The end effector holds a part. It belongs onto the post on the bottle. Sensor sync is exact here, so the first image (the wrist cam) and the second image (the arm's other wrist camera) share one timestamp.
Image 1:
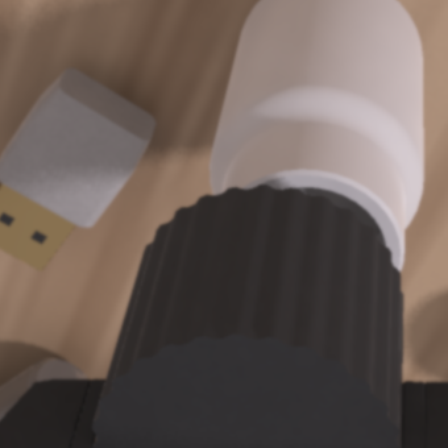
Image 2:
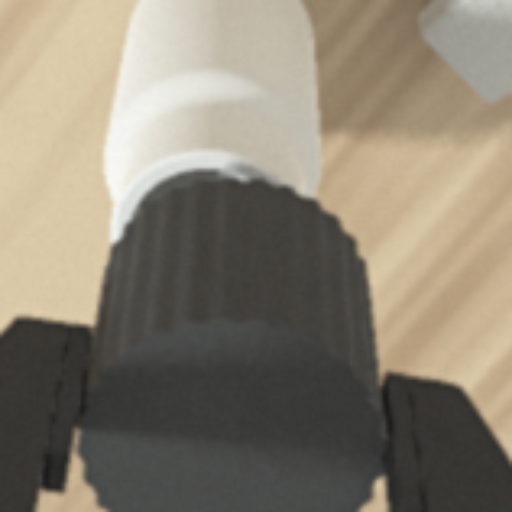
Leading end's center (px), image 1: [270, 295]
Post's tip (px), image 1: [307, 252]
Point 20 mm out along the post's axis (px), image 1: [293, 377]
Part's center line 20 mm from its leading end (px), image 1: [250, 434]
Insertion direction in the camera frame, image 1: [0.01, -0.59, 0.81]
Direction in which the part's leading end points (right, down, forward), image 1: [0.01, -0.59, 0.81]
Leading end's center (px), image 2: [236, 292]
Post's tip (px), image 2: [208, 237]
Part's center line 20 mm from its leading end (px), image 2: [231, 430]
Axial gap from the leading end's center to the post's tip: 8.0 mm
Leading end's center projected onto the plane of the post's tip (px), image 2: [237, 245]
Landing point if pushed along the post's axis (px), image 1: [277, 249]
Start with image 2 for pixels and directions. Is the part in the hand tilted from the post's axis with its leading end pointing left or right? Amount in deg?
0 degrees
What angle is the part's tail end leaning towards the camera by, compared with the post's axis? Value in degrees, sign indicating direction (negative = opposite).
0
